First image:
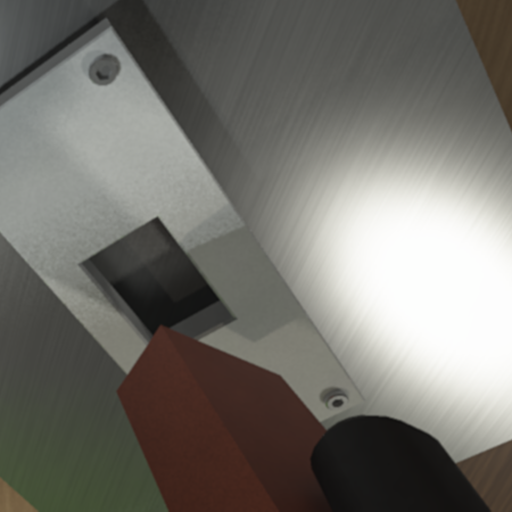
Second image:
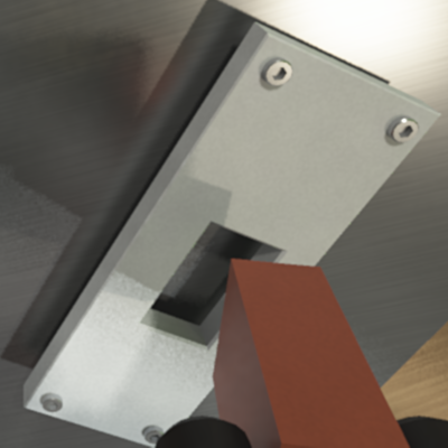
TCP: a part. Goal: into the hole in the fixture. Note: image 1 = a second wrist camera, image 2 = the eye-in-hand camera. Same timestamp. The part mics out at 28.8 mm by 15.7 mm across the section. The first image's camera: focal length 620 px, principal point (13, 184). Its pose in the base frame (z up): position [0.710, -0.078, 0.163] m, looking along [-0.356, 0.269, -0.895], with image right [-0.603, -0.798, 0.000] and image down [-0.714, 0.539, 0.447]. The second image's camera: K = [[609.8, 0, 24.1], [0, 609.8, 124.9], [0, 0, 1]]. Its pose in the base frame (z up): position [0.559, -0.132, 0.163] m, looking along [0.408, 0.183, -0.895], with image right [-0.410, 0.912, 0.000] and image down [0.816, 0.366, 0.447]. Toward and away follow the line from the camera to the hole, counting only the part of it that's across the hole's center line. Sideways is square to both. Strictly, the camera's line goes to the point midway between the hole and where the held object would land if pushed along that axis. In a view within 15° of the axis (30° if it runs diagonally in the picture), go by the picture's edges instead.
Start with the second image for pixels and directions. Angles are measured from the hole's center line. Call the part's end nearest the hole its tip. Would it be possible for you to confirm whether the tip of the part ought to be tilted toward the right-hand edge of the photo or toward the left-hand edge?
It ought to be tilted toward the left-hand edge.
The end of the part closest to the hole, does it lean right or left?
It leans right.
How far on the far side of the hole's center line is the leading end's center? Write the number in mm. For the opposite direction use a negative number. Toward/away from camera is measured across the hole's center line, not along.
-5.0
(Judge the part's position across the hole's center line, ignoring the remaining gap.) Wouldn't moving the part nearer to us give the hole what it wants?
No
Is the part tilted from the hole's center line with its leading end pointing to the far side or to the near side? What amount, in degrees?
Far side, 7.5°
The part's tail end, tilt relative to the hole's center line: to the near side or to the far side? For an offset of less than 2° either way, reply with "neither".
Near side
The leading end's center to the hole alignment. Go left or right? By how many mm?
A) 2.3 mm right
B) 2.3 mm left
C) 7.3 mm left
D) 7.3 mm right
C
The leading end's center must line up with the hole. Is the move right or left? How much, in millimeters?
Left, 7.3 mm
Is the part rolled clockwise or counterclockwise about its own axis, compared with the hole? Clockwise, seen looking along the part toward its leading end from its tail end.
Counterclockwise
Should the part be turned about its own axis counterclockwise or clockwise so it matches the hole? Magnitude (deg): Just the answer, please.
Clockwise, 24.2°
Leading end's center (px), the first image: (199, 383)
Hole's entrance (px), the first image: (159, 292)
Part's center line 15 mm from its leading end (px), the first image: (236, 441)
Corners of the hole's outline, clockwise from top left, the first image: (81, 264), (158, 217), (233, 318), (160, 358)
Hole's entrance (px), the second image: (209, 289)
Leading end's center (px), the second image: (263, 324)
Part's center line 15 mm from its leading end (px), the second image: (281, 384)
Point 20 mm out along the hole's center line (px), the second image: (236, 359)
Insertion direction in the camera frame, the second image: [0.00, -0.45, 0.89]
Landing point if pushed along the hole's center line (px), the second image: (234, 263)
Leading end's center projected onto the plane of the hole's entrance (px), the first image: (176, 320)
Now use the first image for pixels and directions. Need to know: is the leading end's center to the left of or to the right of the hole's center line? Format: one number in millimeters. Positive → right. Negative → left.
1.4
